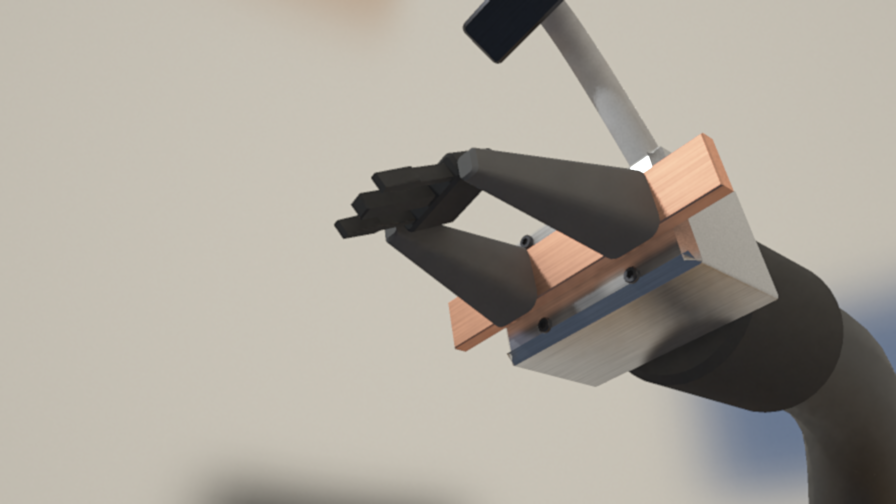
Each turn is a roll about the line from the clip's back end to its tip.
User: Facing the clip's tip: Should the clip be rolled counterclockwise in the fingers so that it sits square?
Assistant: No
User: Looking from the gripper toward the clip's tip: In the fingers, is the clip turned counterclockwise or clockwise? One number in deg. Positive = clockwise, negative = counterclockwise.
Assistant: 9
